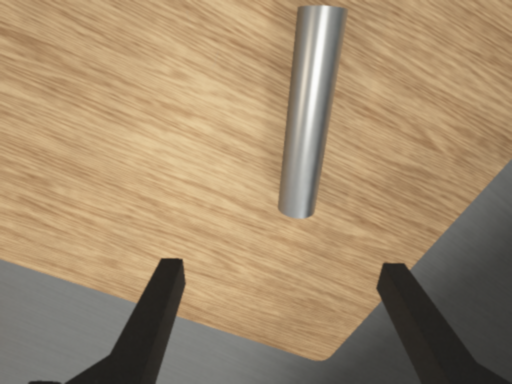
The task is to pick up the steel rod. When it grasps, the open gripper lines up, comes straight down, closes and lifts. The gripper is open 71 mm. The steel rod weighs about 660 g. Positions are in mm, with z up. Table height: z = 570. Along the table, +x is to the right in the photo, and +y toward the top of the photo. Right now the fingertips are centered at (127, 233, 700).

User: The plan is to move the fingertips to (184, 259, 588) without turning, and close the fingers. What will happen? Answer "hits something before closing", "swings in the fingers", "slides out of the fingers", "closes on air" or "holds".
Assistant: hits something before closing
